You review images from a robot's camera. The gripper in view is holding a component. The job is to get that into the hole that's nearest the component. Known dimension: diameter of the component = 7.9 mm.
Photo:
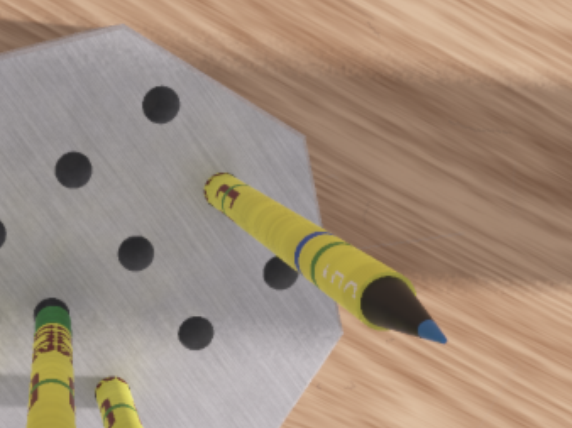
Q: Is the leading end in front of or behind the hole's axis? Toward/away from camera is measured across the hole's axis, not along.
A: in front

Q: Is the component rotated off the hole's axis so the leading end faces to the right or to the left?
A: right

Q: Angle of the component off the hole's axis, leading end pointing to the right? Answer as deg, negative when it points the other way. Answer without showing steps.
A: 4

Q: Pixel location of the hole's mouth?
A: (51, 315)

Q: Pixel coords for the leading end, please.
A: (53, 321)

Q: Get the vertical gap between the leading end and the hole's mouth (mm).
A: 7 mm

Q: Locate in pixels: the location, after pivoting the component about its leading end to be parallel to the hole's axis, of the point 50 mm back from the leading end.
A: (70, 417)

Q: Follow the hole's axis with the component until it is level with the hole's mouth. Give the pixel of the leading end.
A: (51, 311)
